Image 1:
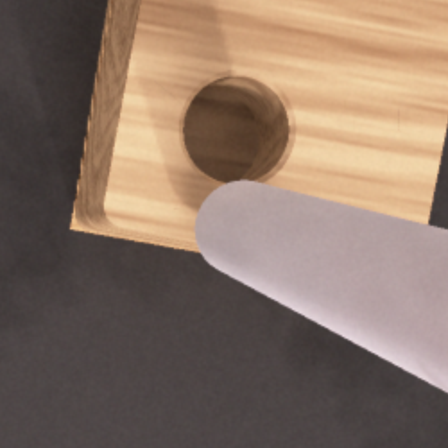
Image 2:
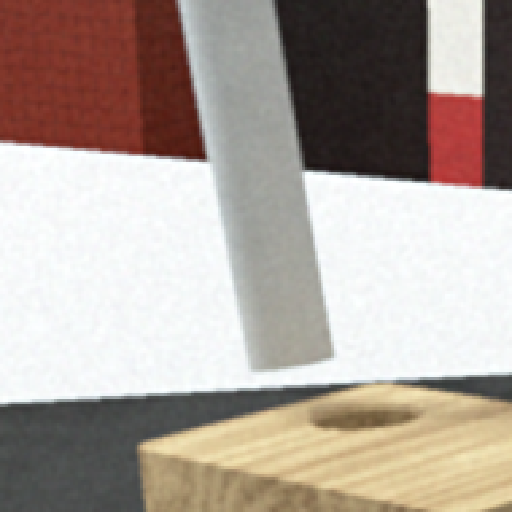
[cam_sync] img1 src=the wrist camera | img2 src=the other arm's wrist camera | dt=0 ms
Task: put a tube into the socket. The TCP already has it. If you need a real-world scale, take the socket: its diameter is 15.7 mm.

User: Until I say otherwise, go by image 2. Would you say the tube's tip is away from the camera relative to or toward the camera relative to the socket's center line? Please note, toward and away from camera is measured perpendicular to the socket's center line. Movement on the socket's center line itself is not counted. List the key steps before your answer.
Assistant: Image 2: tip at (292, 364), socket at (366, 416)
Image 1: tip at (241, 227), socket at (237, 129)
Let g be the gap along the axis, d the offset away from image 2's camera, and s the offset to the right in image 2
s ≈ -10.3 mm
In image 2 it looks 8.8 mm out along the axis: 0.98 g + 0.22 d = 8.8
In image 1 it looks -3.7 mm out along the axis: 0.27 g - 0.9 d - 0.35 s = -3.7
Solving: g = 6.7 mm, d = 10.1 mm
Answer: Away

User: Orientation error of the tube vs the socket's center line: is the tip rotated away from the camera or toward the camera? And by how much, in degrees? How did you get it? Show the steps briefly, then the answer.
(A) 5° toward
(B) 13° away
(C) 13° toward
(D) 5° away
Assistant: If it were straight, the tube would be seen about 79° from end-on
It's seen about 84° from end-on
Its back end leans 84 - 79 = 5° away from the camera, so its tip points toward the camera
Answer: A

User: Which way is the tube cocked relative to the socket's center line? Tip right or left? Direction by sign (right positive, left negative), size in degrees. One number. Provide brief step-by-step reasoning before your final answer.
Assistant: Tip at (292, 364)
30 mm back along its center line: (255, 164)
If it were straight, that would be at (272, 163)
The difference has a component of 16.9 px left
At about 6.82 px/mm, that's 16.9 / 6.82 = 2.5 mm
Its back end leans asin(2.5 / 30) = 5° that way, so its tip points right
Answer: 5

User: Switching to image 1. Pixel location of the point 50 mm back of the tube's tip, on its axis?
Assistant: (358, 273)

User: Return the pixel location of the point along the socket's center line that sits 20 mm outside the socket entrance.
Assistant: (277, 115)

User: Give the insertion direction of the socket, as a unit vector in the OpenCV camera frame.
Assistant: [-0.05, -0.07, 1.00]

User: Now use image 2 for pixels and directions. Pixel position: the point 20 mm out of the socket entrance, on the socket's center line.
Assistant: (354, 282)

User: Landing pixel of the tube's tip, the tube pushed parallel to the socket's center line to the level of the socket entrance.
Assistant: (296, 407)

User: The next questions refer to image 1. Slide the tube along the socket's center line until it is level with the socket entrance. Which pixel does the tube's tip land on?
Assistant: (229, 229)
